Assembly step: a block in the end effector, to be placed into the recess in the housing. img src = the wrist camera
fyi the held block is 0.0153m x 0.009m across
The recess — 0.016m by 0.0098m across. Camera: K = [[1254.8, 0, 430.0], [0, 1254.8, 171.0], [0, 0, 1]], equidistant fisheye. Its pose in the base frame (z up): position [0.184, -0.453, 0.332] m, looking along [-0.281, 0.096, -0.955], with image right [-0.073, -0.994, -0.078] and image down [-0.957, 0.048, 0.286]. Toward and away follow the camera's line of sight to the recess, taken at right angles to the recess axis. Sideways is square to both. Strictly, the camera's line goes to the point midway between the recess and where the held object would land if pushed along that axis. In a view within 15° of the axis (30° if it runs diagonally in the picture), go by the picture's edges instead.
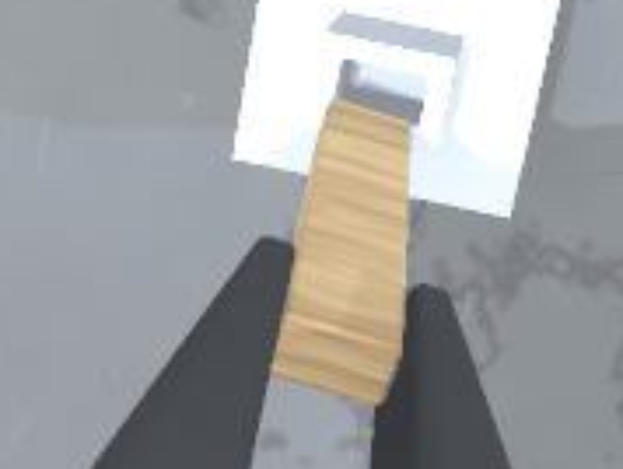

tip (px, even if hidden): [364, 131]
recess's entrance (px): [380, 93]
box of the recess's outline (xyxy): [331, 57, 429, 128]
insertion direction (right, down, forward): [0.08, -0.29, 0.95]
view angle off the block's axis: 21 degrees
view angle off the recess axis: 15 degrees
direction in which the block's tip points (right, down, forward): [0.00, -0.38, 0.93]

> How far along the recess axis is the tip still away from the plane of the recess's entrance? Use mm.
Hard to tell from nearly end-on: roughly 0 to 9 mm. A look from the side would help.
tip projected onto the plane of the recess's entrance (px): [366, 126]

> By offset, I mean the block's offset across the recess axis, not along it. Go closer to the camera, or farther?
Closer.

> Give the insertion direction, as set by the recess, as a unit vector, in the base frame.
[0.00, 0.00, -1.00]

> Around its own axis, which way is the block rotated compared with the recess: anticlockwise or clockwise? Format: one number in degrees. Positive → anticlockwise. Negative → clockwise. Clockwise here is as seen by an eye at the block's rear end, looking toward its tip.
-8

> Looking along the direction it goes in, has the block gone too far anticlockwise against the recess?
No

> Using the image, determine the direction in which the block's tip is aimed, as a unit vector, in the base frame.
[0.10, 0.07, -0.99]

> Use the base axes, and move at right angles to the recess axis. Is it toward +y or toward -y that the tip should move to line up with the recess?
-y

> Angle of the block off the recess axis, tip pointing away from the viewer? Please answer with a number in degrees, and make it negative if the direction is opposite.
-3

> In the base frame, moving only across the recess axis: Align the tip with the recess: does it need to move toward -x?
no
